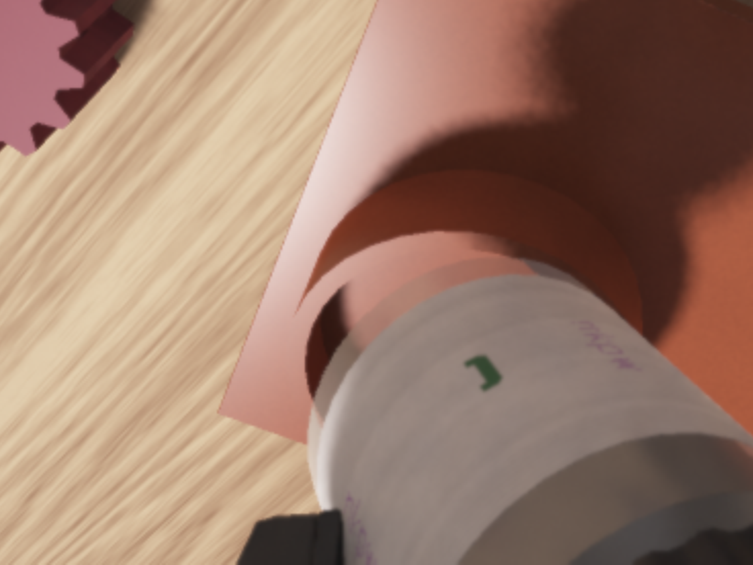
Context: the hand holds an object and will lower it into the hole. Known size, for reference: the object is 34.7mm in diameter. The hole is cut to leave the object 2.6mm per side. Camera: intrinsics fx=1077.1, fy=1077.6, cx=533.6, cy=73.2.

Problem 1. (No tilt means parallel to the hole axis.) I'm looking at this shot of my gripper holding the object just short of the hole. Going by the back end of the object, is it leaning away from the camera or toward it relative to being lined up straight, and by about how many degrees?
Toward the camera, 19°
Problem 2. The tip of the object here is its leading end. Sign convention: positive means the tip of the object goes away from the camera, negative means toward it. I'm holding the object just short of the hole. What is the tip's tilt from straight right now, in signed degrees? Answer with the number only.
19
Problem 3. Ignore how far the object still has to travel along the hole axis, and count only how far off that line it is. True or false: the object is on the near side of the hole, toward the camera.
True
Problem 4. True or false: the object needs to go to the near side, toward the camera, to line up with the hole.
False
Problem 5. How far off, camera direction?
12.6 mm too close to the camera.
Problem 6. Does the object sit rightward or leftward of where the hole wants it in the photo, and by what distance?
Rightward, 1.3 mm
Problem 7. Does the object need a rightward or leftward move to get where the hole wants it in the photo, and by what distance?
Leftward, 1.3 mm
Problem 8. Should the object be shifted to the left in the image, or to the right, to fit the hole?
It should be shifted to the left.
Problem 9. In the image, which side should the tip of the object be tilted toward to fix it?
Right
